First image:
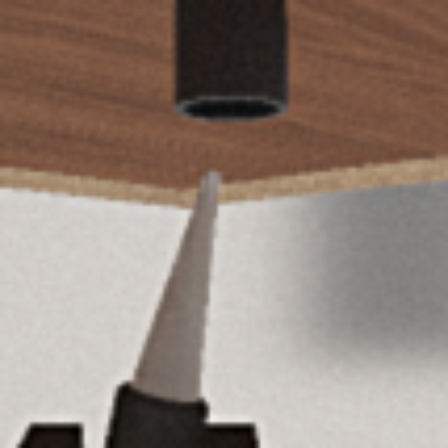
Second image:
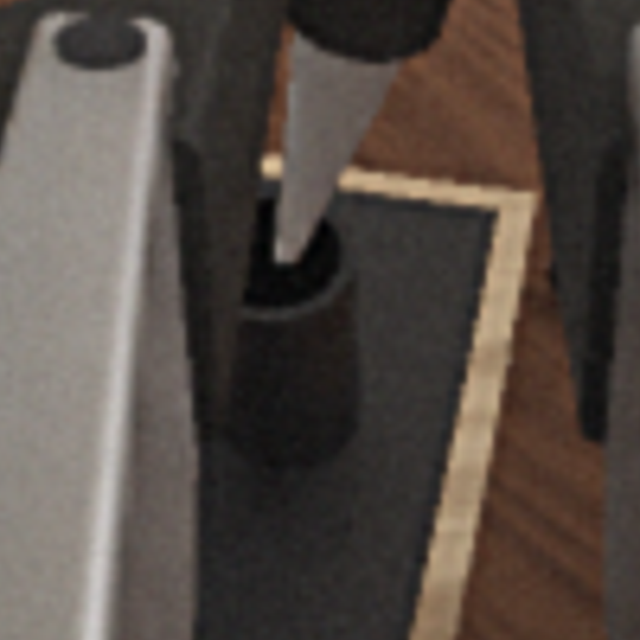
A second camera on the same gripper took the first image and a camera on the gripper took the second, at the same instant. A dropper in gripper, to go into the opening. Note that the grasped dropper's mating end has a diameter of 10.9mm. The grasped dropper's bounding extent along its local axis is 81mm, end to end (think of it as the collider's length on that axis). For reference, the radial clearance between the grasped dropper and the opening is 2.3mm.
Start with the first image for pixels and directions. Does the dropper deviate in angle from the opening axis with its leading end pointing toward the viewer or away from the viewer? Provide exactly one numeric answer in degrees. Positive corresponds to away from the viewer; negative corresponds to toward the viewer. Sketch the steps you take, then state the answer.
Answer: If it were straight, the dropper would be seen about 81° from end-on
It's seen about 88° from end-on
Its tail end leans 88 - 81 = 7° away from the viewer, so its leading end points toward the viewer
Final answer: -7
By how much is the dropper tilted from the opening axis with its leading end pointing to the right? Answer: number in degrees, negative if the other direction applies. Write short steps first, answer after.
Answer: Leading end at [213, 172]
30 mm back along its center line: [170, 366]
If it were straight, that would be at [214, 373]
The difference has a component of 44.7 px to the left
At about 6.68 px/mm, that's 44.7 / 6.68 = 6.7 mm
Its tail end leans asin(6.7 / 30) = 13° that way, so its leading end points to the right
Final answer: 13
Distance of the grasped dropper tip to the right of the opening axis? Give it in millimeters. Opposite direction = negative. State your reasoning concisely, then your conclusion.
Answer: Leading end at [213, 172], opening at [231, 109]
Gap along the axis ≈ 11.3 mm
Pushed straight in, it lands at [213, 98]
Its miss has a component of 17.9 px to the left
Scale that way ≈ 6.49 px/mm
Offset = 17.9 / 6.49 = 2.8 mm
Final answer: -2.8
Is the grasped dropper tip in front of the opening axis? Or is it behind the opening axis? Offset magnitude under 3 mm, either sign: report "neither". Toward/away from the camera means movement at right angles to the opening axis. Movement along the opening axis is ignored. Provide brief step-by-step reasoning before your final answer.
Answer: The first image: leading end at [213, 172], opening at [231, 109]
The second image: leading end at [286, 256], opening at [270, 253]
Let g be the gap along the axis, d the offset away from the first image's camera, and s the offset to the right in the first image
s ≈ -2.8 mm
In the first image it looks 9.3 mm out along the axis: 0.98 g + 0.22 d = 9.3
In the second image it looks -0.4 mm out along the axis: 0.57 g + 0.82 d + 0.12 s = -0.4
Solving: g = 11.3 mm, d = -7.9 mm
Final answer: In front
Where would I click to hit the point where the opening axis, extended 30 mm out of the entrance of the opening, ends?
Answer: [232, 299]
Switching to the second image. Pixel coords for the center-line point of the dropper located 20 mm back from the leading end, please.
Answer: [326, 123]
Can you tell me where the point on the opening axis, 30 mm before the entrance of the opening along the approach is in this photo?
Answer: [252, 81]
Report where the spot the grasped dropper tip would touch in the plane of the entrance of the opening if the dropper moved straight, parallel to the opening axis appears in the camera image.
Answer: [292, 313]
